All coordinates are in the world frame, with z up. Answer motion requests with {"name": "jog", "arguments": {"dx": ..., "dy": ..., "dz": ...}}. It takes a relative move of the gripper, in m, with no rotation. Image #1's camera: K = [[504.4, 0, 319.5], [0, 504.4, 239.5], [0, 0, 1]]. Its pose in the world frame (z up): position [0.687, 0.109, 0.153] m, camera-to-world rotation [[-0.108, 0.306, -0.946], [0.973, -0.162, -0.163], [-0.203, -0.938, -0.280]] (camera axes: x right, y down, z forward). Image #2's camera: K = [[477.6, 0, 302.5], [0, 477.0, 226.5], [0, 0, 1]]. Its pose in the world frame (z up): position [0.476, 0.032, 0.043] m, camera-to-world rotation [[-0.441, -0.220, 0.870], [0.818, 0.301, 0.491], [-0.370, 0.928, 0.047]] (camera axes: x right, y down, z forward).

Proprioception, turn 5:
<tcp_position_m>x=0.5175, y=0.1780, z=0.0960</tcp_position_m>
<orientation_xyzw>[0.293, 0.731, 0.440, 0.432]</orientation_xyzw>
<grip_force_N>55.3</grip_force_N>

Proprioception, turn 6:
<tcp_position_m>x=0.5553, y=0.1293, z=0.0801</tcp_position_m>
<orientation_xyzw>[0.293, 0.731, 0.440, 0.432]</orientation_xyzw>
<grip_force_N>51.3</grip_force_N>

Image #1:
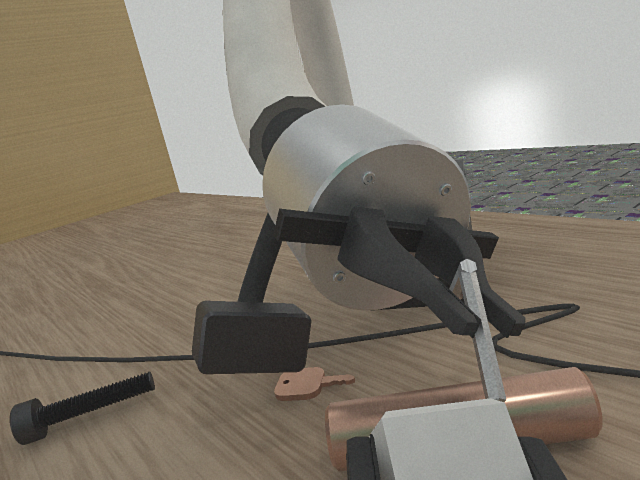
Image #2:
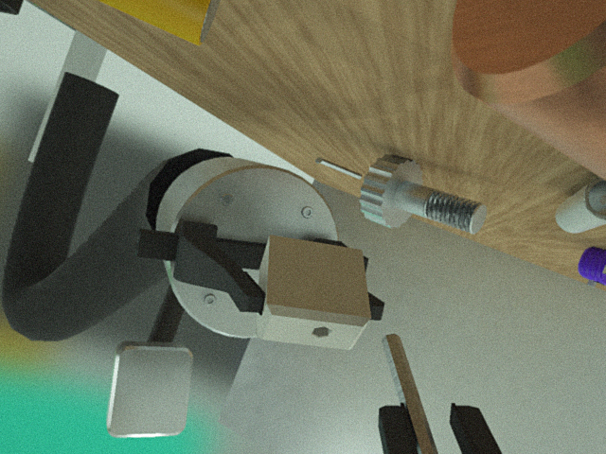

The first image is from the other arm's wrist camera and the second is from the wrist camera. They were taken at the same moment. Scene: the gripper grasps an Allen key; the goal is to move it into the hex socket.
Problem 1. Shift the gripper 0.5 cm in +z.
{"name": "jog", "arguments": {"dx": 0.0000, "dy": 0.0000, "dz": 0.0050}}
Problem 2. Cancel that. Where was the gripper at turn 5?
x=0.5175, y=0.1780, z=0.0960
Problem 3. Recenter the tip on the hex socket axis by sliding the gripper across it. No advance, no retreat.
{"name": "jog", "arguments": {"dx": 0.0083, "dy": -0.0151, "dz": 0.0074}}
